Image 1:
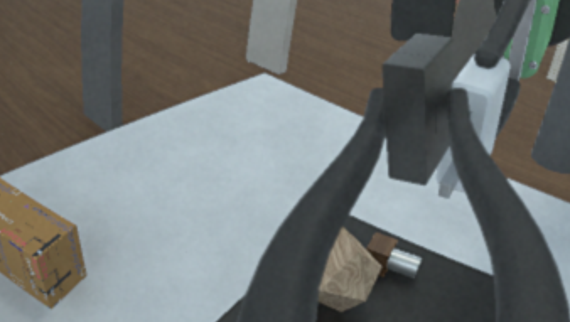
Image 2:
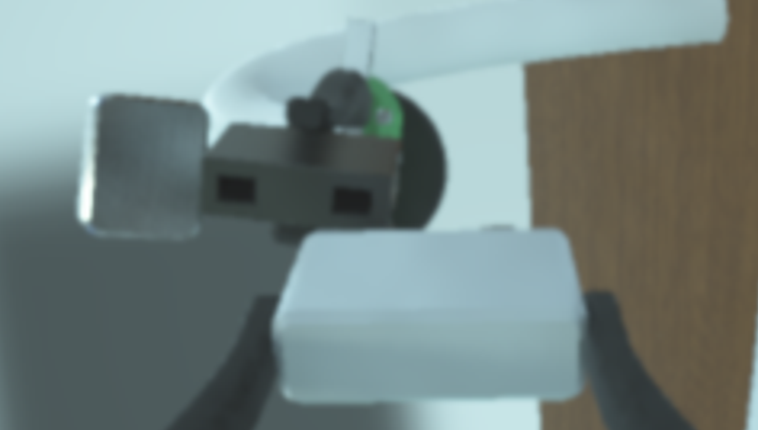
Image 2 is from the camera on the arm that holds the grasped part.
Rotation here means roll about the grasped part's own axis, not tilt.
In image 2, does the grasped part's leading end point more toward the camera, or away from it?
Away
